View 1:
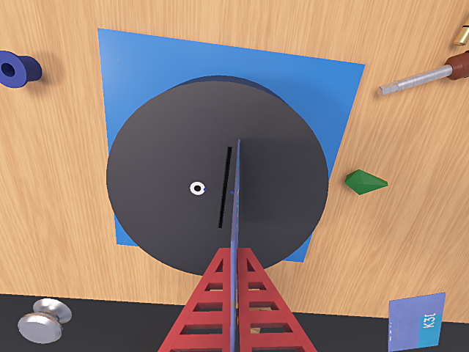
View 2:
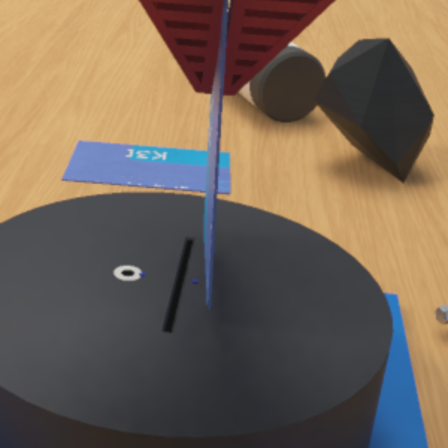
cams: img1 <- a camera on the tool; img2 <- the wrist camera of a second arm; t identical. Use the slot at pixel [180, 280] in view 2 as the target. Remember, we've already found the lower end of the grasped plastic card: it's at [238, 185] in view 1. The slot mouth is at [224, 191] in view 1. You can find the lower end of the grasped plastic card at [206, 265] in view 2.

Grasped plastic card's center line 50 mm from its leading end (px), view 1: [236, 239]
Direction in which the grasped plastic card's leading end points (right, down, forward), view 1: [0.04, -0.37, 0.93]
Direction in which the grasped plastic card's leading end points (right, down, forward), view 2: [-0.01, 0.92, 0.38]
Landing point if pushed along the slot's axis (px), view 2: [206, 272]
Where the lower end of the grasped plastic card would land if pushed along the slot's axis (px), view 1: [238, 182]

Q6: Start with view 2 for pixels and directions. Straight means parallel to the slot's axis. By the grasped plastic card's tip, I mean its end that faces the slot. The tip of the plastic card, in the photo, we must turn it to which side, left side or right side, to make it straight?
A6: left

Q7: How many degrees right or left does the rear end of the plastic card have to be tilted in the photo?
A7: 2° right.

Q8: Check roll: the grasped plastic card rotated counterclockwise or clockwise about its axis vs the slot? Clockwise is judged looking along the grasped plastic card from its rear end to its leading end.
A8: Counterclockwise

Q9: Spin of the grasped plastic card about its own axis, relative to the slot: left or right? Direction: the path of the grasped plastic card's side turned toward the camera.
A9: Right

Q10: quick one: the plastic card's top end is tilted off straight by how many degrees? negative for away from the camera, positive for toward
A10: -3°

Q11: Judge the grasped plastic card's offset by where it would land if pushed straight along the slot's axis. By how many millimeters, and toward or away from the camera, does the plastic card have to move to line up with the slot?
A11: 6.0 mm toward the camera.

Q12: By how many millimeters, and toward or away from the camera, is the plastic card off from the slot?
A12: 6.0 mm away from the camera.
